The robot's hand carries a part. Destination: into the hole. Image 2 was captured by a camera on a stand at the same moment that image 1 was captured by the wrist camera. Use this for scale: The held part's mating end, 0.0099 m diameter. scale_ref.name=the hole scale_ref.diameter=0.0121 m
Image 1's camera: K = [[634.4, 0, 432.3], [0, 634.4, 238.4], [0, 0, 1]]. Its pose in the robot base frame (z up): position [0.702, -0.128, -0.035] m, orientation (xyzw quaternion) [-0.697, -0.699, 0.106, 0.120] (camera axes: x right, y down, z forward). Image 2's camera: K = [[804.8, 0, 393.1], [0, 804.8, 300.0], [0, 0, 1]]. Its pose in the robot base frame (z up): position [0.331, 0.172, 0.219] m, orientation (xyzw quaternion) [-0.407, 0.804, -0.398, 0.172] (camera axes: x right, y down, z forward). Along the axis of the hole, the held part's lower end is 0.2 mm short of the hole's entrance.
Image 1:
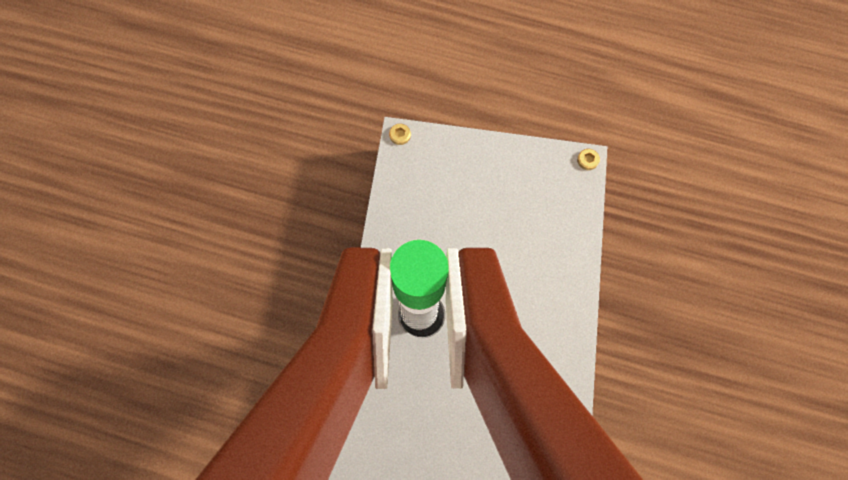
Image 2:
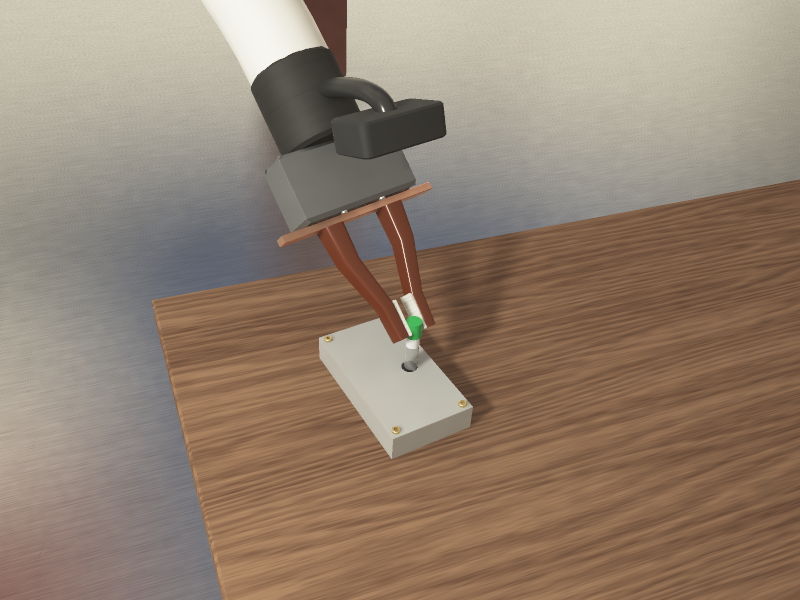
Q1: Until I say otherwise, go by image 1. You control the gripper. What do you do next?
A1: It's lined up and straight, so push it straight in.
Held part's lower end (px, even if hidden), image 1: [419, 311]
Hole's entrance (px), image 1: [421, 314]
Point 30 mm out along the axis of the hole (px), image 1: [422, 287]
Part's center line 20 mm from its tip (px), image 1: [419, 295]
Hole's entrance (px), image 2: [409, 366]
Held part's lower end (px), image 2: [410, 366]
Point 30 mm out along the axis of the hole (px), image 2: [411, 336]
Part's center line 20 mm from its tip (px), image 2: [412, 346]
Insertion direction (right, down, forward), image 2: [-0.05, 0.78, 0.62]
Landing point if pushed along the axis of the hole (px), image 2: [410, 366]
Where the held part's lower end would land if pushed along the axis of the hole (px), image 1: [419, 312]
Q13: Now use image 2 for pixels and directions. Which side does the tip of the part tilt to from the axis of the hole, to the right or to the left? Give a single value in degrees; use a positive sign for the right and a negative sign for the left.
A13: 0
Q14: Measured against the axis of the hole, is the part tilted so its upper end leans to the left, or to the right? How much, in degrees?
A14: 0°
